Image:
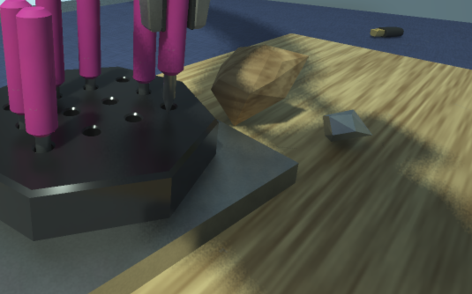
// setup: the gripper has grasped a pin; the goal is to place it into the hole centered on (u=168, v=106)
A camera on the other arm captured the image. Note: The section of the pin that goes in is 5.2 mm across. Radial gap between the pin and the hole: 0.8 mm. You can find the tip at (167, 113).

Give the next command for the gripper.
Move the pin 7 mm away from the camera. Then slide it straight in.
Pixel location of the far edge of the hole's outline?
(168, 102)
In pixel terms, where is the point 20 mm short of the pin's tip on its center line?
(170, 69)
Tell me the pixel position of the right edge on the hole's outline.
(176, 106)
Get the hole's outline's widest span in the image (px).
15
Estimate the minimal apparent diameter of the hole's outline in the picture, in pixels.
7
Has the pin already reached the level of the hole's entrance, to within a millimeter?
Yes
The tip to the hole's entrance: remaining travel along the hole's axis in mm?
0 mm
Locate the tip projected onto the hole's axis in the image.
(168, 105)
